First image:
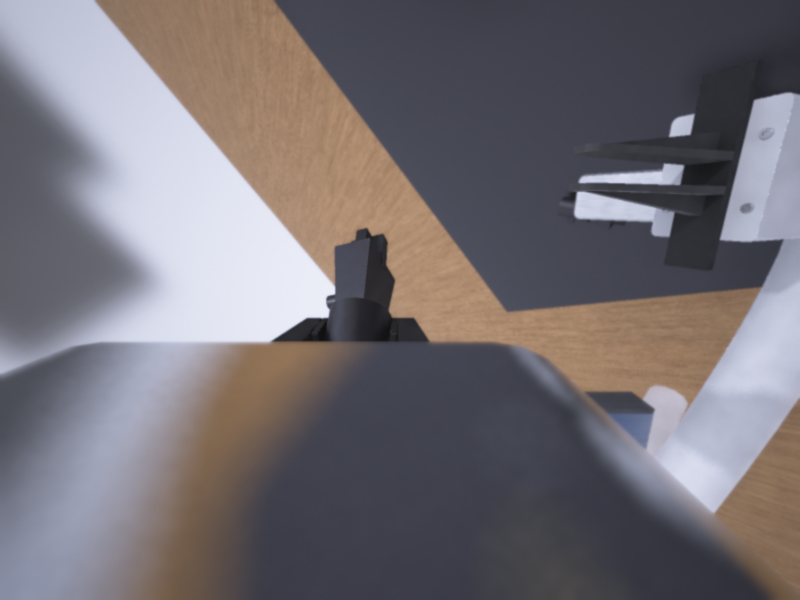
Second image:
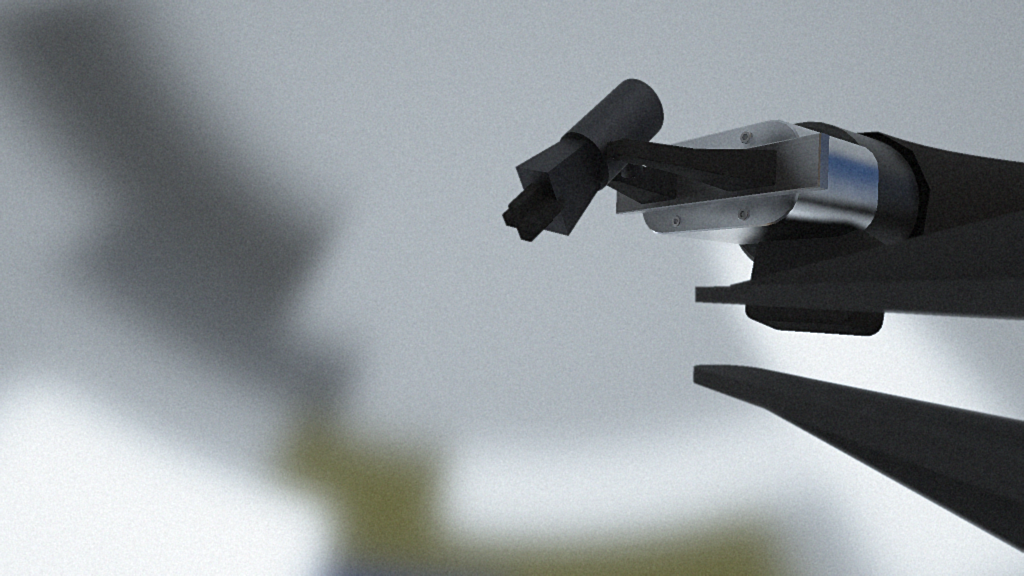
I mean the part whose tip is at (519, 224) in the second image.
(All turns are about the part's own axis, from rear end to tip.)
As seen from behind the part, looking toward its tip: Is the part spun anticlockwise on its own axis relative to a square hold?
Yes

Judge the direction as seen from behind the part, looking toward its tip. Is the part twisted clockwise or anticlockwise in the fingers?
Anticlockwise

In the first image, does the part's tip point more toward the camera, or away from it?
Away

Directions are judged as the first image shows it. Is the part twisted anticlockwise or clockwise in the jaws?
Anticlockwise

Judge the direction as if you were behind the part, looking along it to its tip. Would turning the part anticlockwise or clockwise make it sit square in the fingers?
Clockwise
